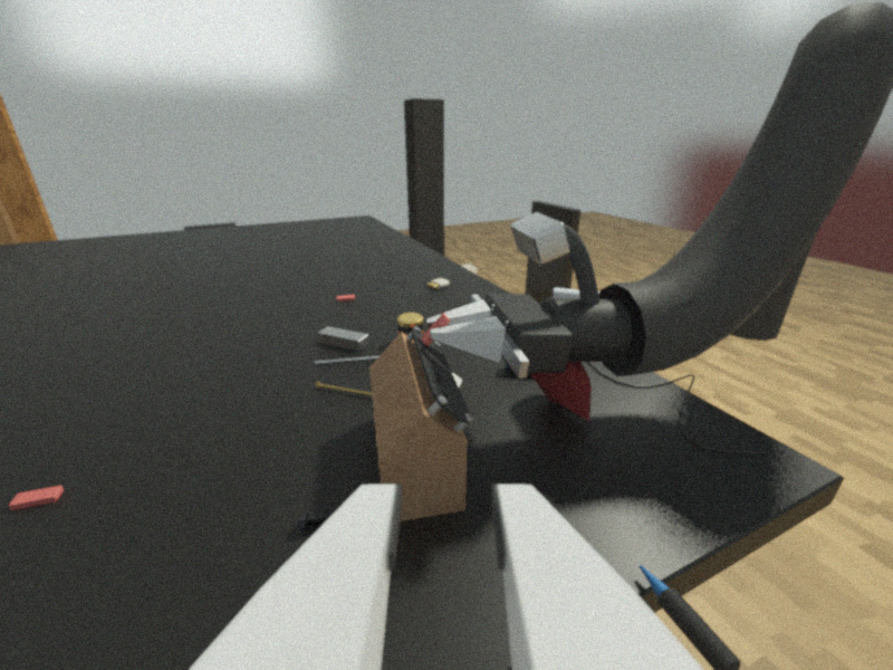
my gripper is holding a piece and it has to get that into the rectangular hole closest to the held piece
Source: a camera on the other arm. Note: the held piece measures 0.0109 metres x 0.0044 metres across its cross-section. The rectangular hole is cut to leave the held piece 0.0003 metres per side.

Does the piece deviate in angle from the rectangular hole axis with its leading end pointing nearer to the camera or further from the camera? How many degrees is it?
3 degrees nearer

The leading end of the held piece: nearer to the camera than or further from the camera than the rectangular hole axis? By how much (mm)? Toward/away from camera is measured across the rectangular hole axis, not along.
Hard to tell from this view: probably between 12.0 mm nearer and 3.0 mm further. A closer look or another angle would help.

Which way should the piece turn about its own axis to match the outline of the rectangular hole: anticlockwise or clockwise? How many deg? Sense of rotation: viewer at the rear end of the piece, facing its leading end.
Unclear from this view: probably between 20 degrees clockwise and 16 degrees anticlockwise. I'd look again from closer, or from another side.

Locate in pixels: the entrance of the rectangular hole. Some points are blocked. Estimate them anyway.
[427, 348]

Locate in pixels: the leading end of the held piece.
[424, 342]

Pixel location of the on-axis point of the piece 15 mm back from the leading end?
[437, 327]

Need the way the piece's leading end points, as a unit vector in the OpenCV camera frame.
[-0.65, 0.75, 0.14]

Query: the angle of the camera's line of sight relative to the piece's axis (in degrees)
79

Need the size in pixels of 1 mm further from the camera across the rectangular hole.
0.3

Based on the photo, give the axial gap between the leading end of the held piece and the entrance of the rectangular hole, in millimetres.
2.5

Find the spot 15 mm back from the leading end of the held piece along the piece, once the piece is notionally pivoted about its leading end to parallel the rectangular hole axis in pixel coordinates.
[437, 327]

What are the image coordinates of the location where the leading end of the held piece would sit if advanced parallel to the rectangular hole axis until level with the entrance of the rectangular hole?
[422, 344]
